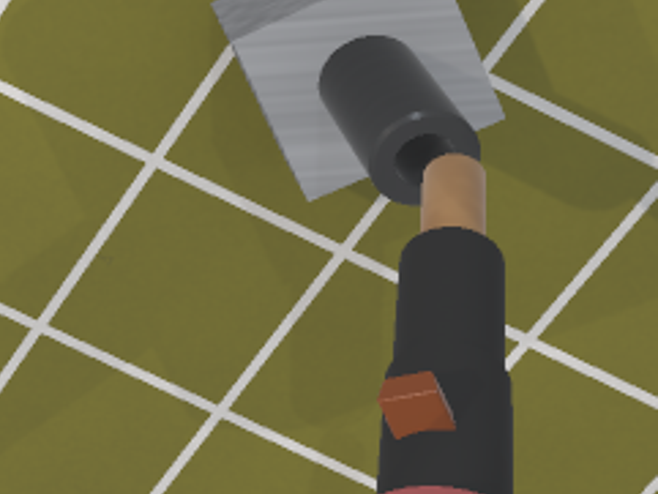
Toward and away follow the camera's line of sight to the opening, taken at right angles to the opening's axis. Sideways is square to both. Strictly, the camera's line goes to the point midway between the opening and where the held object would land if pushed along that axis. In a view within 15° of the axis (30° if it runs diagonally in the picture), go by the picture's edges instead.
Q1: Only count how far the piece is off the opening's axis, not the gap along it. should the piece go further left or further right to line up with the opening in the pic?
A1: further left

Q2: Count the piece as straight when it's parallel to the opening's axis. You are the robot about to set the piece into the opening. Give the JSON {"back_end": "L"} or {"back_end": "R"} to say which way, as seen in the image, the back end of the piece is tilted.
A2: {"back_end": "L"}

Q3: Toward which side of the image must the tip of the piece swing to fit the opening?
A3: Left
